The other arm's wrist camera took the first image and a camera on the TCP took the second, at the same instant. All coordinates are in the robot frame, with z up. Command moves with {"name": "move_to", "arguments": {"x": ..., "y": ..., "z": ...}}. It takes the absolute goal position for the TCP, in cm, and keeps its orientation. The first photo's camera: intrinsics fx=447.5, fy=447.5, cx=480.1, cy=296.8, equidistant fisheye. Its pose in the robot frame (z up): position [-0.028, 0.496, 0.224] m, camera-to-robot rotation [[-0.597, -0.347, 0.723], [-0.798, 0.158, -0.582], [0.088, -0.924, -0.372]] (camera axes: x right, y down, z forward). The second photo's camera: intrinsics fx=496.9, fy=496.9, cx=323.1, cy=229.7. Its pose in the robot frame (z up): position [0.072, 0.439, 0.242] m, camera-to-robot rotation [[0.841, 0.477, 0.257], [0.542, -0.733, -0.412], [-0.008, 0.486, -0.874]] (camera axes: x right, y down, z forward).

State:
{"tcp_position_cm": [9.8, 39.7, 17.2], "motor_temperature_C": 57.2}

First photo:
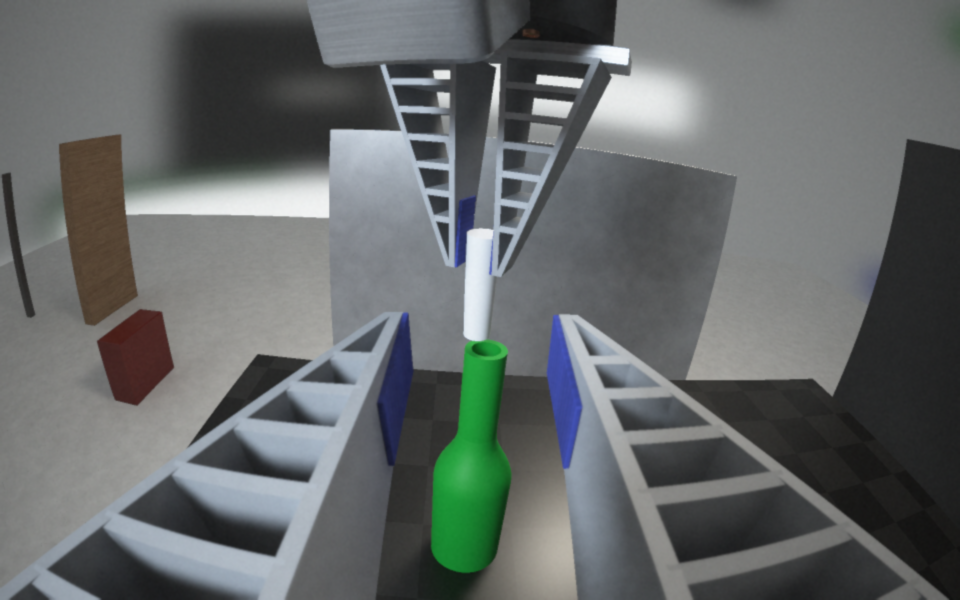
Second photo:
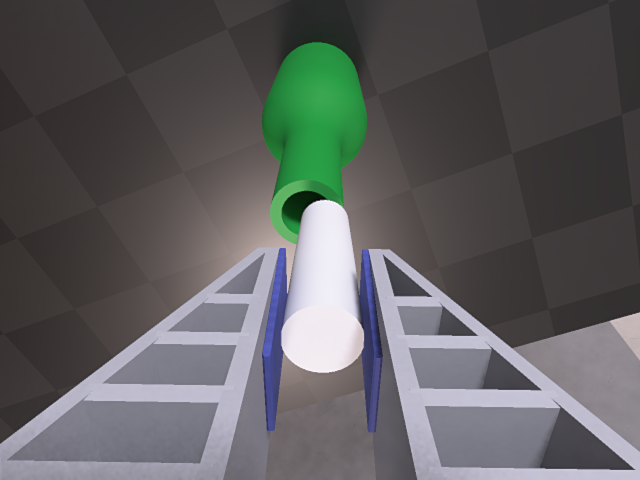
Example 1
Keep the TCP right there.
{"name": "move_to", "arguments": {"x": 9.8, "y": 39.7, "z": 17.2}}
